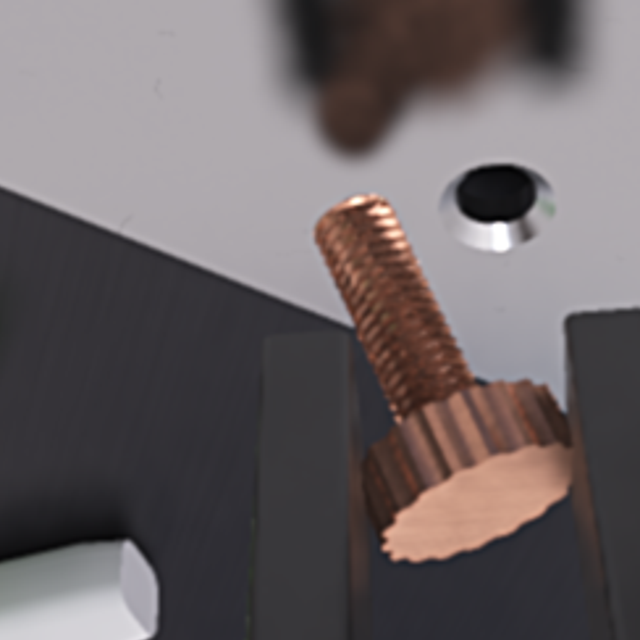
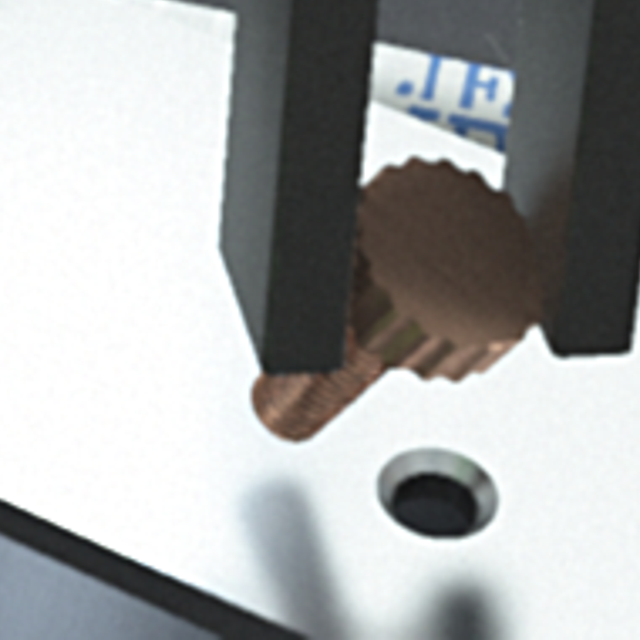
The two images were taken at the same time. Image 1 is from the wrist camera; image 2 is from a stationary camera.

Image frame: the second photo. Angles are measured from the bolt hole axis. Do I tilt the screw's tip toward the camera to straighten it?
Yes.

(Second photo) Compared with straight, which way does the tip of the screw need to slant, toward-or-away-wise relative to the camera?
Toward the camera
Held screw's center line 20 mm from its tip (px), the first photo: (436, 399)
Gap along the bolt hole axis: 6 mm
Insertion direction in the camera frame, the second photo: [-0.02, 0.76, 0.65]

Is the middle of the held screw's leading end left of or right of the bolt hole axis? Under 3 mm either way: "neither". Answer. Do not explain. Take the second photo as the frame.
Left
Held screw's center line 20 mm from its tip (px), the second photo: (392, 308)
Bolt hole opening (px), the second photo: (437, 493)
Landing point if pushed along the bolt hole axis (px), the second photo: (277, 453)
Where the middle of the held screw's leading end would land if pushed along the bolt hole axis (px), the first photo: (349, 171)

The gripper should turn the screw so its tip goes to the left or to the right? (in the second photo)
So the tip goes to the right.
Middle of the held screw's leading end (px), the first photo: (351, 219)
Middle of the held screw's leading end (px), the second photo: (285, 406)

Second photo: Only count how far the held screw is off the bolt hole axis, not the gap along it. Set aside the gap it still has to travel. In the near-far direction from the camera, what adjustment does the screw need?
Move it nearer the camera.

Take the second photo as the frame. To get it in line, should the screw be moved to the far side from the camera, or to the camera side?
To the camera side, 1 mm.
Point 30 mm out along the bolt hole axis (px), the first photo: (522, 446)
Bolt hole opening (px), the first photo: (497, 207)

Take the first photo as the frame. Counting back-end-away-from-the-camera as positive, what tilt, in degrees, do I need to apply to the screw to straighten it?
-16 degrees

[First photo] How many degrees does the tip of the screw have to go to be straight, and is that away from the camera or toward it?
16°, away from the camera
